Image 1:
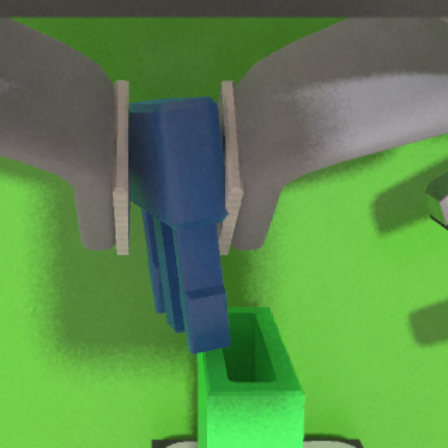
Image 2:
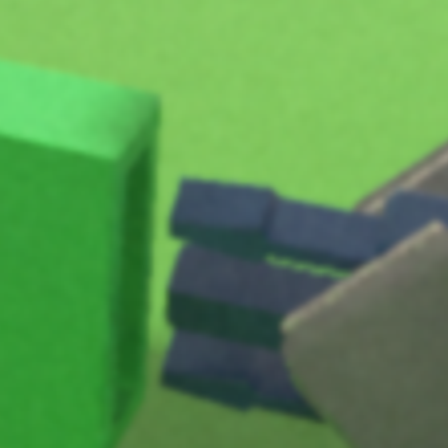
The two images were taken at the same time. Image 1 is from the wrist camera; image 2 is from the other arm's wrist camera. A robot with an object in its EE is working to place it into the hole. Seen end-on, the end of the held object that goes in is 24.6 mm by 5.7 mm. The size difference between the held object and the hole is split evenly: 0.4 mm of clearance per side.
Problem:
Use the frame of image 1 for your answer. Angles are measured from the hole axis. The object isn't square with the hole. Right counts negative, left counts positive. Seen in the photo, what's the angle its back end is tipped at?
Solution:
7°
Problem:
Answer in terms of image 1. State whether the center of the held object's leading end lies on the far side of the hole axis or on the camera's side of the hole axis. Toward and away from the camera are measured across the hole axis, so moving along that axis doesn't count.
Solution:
Far side
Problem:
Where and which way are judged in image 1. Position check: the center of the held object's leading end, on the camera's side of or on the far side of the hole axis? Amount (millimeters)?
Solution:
Far side, 3.5 mm
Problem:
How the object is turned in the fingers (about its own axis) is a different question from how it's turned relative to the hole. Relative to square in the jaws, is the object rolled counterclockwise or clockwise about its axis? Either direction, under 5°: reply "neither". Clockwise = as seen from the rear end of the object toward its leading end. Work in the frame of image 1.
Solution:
Counterclockwise
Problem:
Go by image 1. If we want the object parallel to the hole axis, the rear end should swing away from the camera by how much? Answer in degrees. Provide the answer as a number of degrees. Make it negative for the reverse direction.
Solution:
-2
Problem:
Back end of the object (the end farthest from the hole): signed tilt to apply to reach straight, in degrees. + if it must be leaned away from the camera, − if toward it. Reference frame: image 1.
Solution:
-2°
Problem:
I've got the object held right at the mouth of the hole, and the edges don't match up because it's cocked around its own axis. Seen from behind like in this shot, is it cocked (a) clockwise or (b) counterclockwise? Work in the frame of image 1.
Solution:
b
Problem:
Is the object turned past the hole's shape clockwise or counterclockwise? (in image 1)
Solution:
counterclockwise
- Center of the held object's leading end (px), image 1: [189, 326]
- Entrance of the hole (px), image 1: [243, 343]
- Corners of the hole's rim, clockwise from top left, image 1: [215, 312], [255, 312], [278, 382], [228, 382]
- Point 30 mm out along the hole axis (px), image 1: [246, 138]
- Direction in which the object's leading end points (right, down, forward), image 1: [0.14, 0.97, 0.22]
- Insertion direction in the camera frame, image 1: [0.03, 0.96, 0.26]
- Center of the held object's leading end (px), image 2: [170, 284]
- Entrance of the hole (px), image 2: [131, 286]
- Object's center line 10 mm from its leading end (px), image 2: [278, 307]
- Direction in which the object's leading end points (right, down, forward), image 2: [-0.97, -0.15, 0.21]
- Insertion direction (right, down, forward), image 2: [-0.93, -0.15, 0.33]
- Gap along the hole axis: 1.1 mm
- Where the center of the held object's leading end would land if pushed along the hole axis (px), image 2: [158, 281]
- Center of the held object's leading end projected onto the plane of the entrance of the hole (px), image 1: [189, 333]
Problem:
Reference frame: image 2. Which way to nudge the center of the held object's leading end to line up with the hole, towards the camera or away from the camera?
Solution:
Towards
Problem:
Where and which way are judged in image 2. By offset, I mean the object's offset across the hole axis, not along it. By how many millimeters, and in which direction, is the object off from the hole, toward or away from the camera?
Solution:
8.7 mm away from the camera
